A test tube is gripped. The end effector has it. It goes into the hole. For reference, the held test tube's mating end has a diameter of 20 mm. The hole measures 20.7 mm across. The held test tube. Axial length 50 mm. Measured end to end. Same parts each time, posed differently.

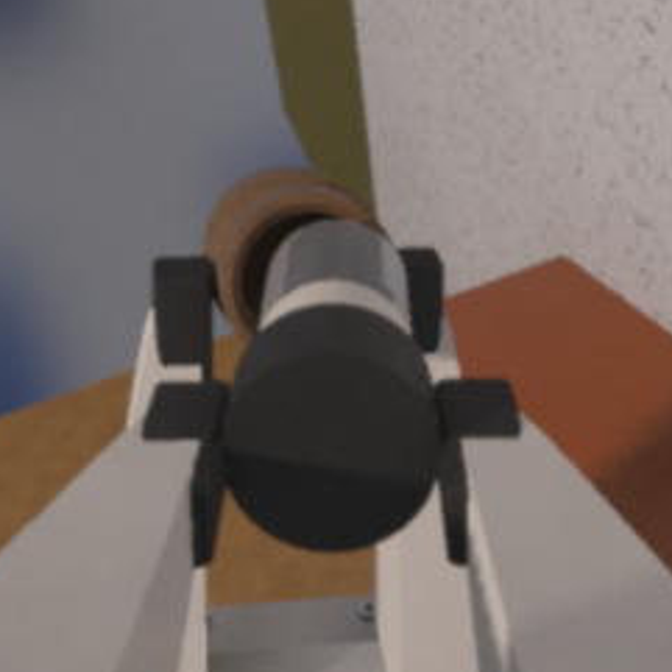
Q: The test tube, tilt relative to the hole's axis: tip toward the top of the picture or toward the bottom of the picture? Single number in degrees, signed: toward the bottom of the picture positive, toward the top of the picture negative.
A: -14

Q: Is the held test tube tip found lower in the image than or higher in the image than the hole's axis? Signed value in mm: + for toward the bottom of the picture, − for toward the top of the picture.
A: -0.3

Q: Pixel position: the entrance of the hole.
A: (312, 282)

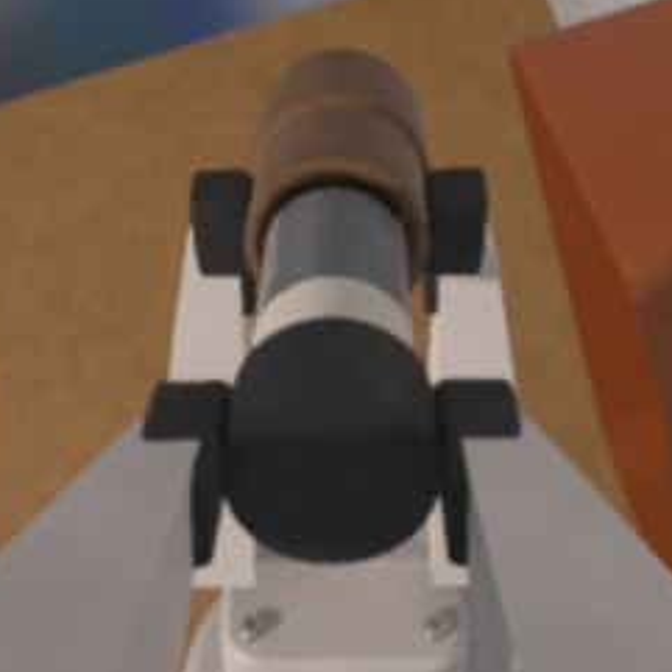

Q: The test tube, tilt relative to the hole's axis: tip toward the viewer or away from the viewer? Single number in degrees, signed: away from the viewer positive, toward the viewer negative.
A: -6

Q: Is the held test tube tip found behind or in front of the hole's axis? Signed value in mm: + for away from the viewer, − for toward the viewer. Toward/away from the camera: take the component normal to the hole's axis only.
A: -0.1

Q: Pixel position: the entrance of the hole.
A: (336, 244)

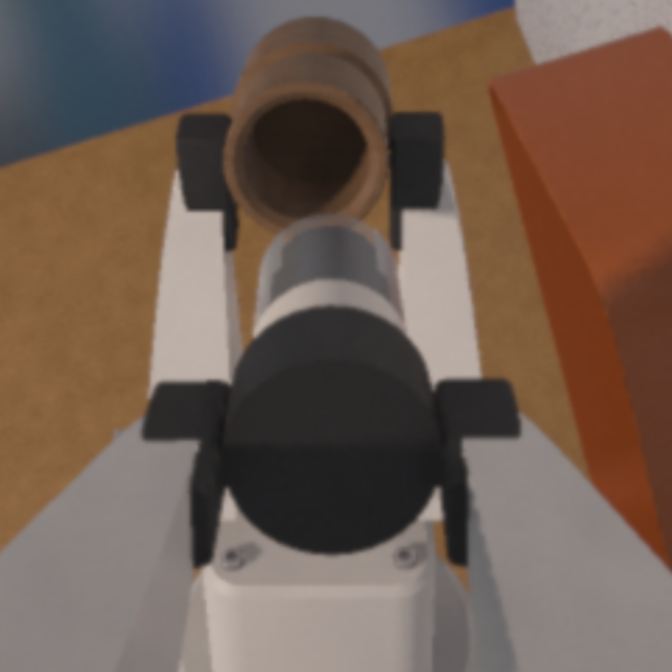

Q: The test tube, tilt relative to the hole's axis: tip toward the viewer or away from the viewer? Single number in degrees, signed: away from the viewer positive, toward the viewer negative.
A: -2

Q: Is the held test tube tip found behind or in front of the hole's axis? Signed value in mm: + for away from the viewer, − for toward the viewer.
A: 9.6

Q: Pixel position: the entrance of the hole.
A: (306, 162)

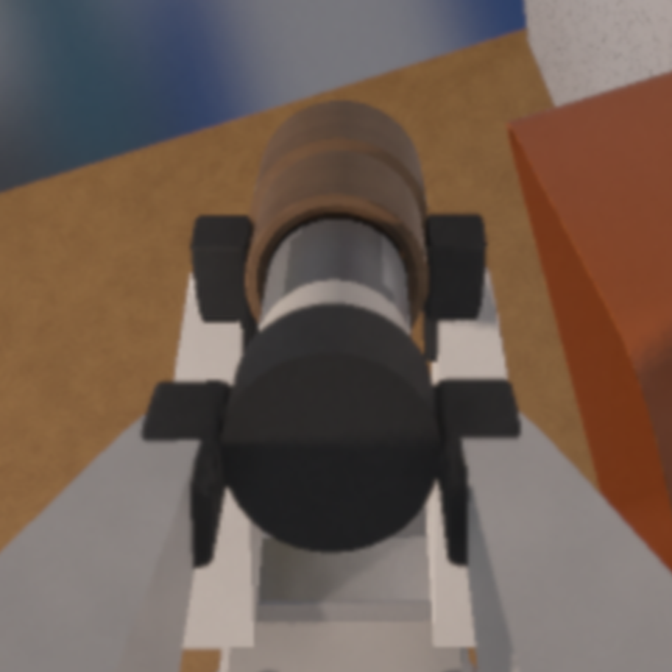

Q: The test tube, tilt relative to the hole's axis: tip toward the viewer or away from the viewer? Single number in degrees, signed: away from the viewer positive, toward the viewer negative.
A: 0

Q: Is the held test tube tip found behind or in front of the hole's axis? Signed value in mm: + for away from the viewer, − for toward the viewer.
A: 0.0

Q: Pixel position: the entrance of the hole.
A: (336, 282)

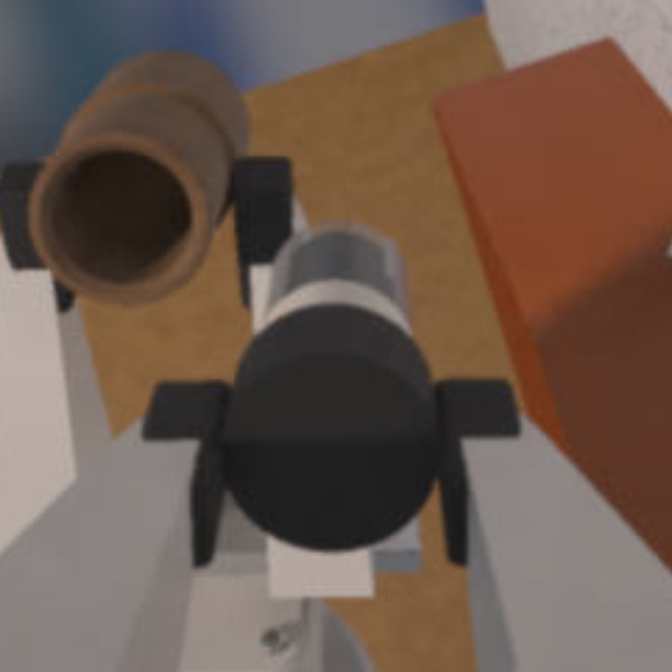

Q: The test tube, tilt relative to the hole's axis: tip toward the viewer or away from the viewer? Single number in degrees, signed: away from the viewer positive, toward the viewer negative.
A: 0

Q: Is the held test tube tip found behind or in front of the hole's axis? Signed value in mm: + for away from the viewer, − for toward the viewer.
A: 0.2

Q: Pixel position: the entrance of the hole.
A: (120, 221)

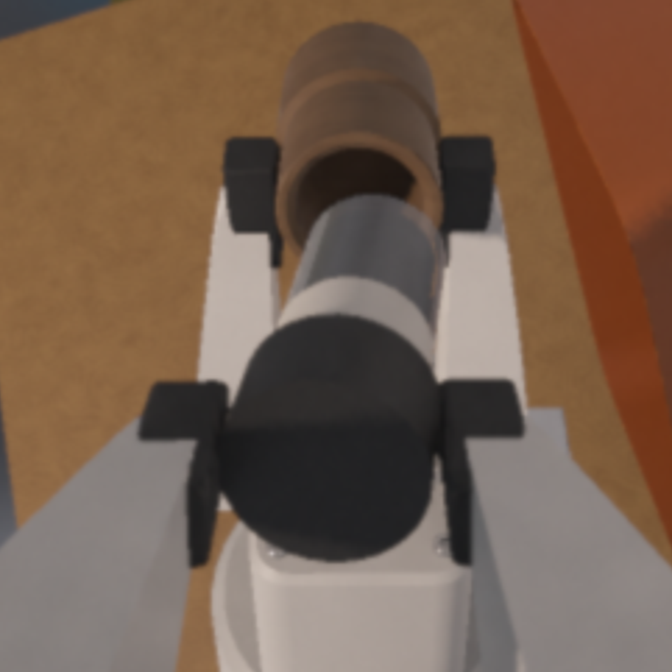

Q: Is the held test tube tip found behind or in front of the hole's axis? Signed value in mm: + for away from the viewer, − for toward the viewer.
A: -3.2

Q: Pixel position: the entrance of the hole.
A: (359, 210)

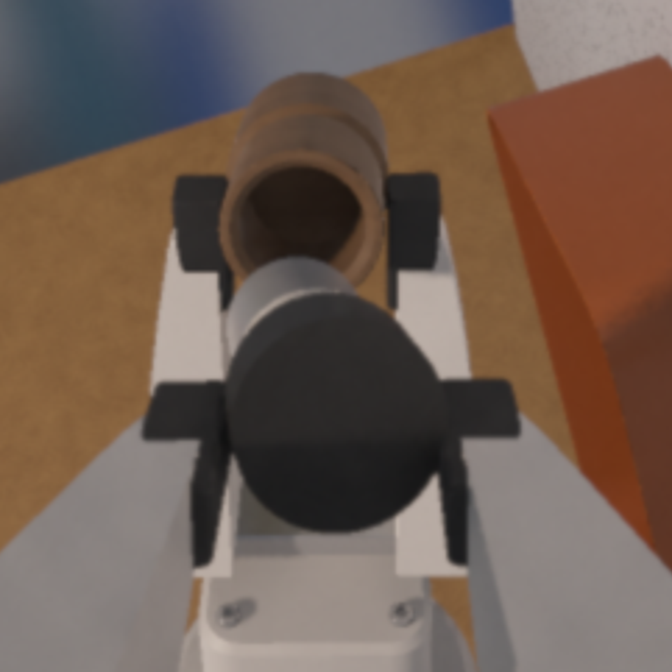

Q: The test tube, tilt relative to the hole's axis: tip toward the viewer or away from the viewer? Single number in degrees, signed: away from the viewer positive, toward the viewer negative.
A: 12

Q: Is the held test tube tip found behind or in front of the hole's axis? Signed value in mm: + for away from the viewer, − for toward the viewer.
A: 7.0

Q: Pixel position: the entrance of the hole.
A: (301, 229)
